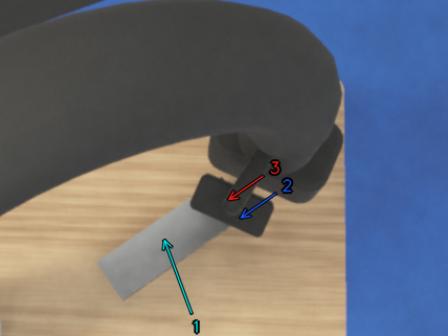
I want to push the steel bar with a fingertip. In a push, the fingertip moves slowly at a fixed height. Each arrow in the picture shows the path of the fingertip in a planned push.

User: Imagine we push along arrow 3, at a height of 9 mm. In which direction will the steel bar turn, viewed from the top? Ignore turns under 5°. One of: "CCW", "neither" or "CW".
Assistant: neither
